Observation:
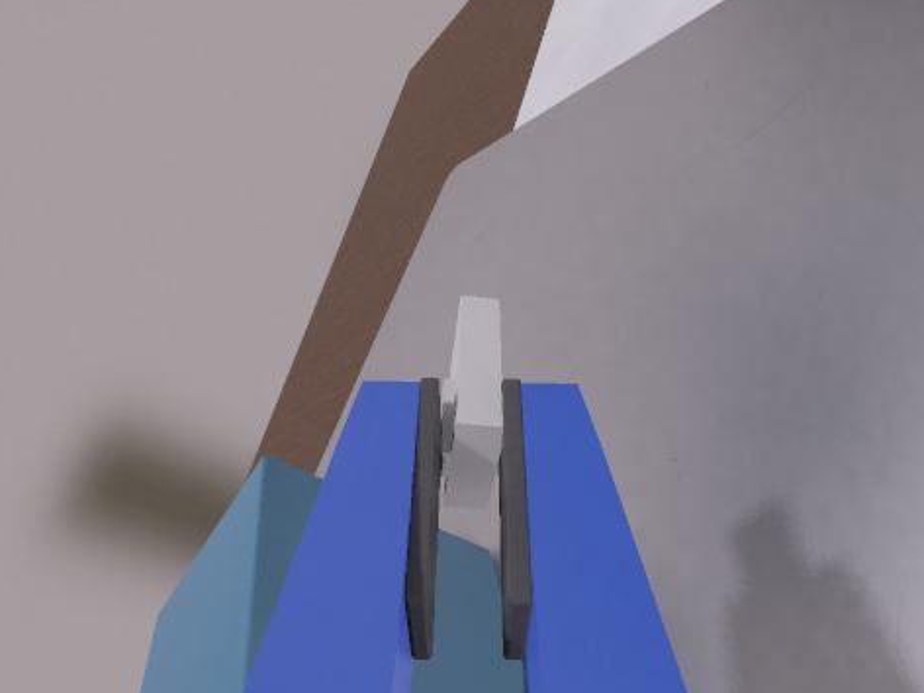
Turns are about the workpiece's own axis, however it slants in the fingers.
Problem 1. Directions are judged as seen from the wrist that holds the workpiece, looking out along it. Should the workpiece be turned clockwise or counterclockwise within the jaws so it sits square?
Counterclockwise
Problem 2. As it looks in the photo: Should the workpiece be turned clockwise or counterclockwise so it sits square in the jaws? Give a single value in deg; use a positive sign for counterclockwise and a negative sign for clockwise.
+7
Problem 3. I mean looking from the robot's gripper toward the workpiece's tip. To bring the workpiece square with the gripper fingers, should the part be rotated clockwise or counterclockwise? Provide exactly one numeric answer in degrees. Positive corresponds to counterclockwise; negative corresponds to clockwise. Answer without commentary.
+7
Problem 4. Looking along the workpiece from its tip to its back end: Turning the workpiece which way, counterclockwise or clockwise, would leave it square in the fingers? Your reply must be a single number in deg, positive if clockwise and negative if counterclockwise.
+7
